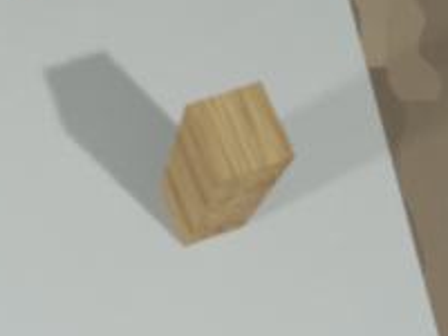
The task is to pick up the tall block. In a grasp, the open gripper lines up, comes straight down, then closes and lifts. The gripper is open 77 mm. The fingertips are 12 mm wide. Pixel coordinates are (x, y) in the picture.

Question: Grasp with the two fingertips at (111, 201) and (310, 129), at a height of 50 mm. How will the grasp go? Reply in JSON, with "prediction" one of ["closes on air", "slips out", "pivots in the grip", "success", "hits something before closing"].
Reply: {"prediction": "success"}
